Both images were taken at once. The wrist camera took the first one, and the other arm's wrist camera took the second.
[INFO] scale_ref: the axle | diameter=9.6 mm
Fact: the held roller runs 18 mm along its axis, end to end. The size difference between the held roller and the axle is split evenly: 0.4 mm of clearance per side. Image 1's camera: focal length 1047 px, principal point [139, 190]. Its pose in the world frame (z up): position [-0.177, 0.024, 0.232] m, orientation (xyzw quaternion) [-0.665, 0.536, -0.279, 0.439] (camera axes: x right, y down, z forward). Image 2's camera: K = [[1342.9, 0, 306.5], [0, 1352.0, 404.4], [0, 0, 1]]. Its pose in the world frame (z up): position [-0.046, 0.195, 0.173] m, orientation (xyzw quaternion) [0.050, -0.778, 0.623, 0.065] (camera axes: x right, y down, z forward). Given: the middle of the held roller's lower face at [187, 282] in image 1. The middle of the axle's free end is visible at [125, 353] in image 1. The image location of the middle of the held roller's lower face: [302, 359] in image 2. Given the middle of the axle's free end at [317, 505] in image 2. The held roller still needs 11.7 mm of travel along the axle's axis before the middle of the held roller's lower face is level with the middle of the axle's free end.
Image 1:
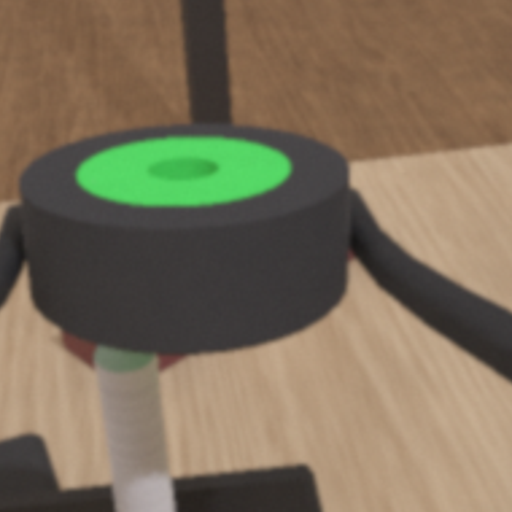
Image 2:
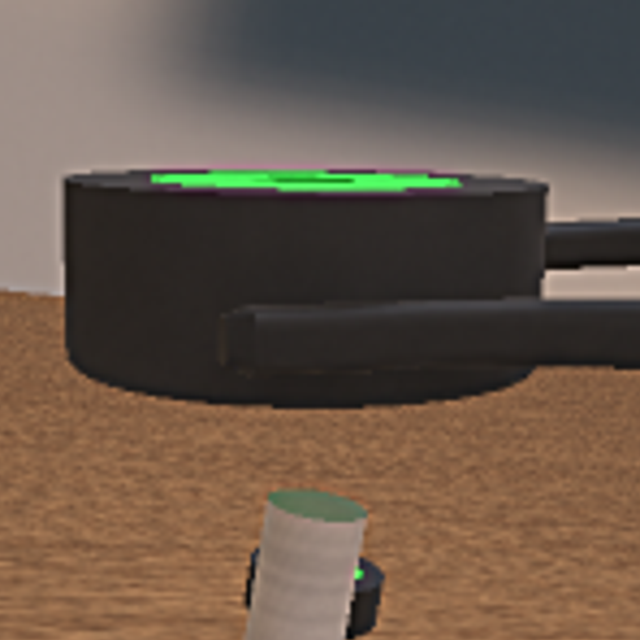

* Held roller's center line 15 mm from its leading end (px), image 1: [183, 187]
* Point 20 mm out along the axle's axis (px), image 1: [110, 242]
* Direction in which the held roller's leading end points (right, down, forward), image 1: [0.05, 0.94, 0.33]
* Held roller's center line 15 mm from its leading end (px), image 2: [304, 209]
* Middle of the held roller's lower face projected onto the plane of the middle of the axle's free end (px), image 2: [284, 471]
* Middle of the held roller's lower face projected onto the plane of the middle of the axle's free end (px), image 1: [193, 346]

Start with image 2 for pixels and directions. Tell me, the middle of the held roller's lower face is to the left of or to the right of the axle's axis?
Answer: Left

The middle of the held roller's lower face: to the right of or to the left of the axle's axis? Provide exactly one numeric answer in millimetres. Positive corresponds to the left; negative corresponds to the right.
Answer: 3.8

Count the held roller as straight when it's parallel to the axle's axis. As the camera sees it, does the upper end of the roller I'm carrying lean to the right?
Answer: No

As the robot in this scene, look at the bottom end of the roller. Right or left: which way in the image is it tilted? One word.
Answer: right

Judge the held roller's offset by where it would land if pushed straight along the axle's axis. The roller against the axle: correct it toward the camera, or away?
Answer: toward the camera

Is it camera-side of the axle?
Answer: No.

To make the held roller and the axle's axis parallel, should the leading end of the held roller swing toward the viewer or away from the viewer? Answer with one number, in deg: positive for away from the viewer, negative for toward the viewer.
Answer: 0
